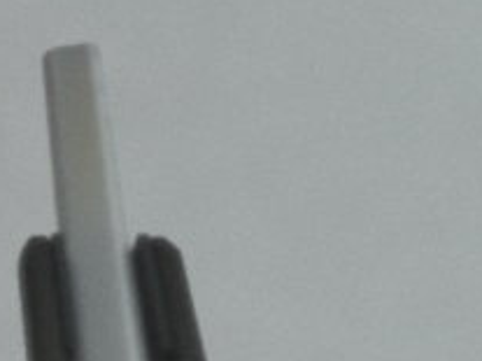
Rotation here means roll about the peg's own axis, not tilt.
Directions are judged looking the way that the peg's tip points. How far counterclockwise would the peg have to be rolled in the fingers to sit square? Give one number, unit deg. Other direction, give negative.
-14
